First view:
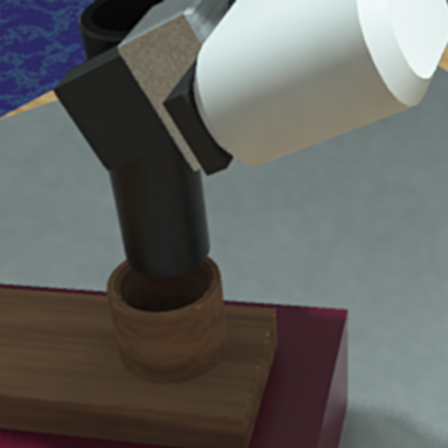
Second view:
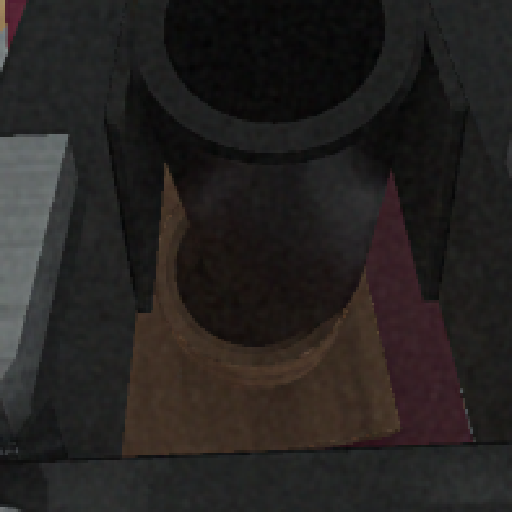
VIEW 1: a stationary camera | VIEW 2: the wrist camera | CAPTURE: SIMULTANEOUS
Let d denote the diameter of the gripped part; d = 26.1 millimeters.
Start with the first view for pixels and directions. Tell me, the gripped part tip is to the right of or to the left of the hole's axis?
right
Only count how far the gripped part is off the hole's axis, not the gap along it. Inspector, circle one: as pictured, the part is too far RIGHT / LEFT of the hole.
Right
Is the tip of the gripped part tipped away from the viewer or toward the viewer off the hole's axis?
away
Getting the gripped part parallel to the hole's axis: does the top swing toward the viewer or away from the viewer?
away
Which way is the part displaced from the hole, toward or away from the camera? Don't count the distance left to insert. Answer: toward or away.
away
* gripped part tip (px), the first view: [167, 249]
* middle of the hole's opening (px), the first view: [163, 280]
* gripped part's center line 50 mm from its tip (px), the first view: [143, 98]
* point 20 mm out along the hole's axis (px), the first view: [154, 225]
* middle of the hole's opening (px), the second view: [253, 264]
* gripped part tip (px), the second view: [285, 252]
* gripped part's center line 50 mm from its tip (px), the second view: [279, 130]
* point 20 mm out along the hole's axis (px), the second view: [252, 229]
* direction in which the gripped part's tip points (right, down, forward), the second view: [0.05, 0.42, 0.90]
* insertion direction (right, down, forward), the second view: [0.01, 0.43, 0.90]
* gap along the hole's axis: 7.9 mm
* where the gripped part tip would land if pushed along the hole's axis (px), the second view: [284, 264]
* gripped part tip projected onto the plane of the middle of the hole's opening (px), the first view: [170, 270]
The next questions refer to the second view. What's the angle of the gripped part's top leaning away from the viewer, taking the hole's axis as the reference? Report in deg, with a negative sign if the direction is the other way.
0
